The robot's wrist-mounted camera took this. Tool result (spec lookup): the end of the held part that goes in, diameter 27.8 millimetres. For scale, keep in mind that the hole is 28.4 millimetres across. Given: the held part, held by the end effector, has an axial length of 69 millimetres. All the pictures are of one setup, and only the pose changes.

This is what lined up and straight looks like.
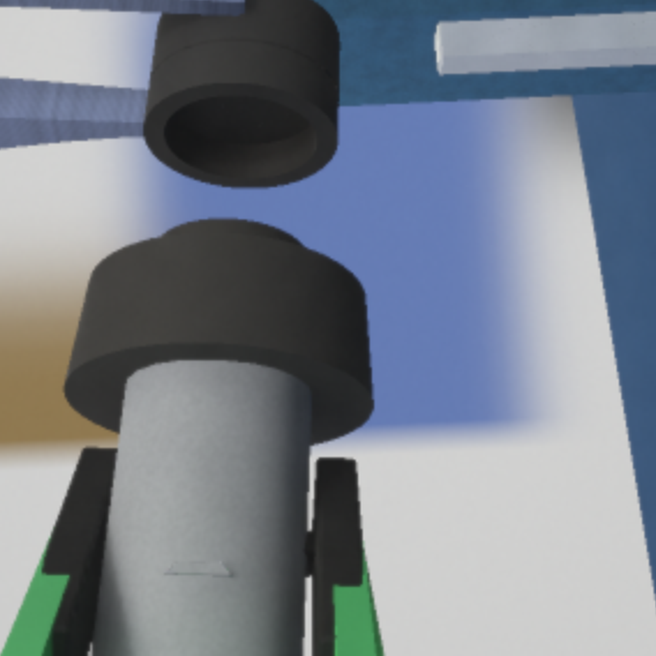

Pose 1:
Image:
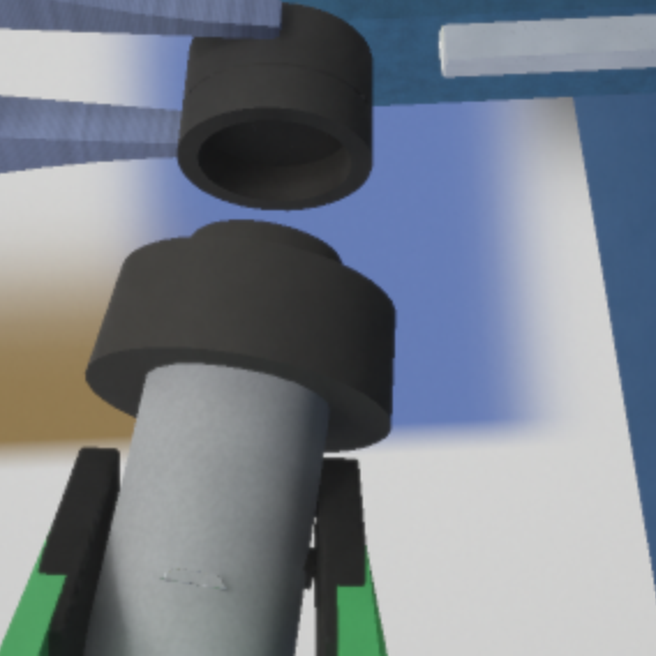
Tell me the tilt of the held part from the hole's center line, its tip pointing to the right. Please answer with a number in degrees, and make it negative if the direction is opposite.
7
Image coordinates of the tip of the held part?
[266, 255]
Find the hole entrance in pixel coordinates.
[274, 162]
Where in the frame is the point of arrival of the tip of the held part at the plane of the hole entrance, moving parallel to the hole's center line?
[272, 153]
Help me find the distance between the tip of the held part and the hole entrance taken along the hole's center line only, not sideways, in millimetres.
20.6
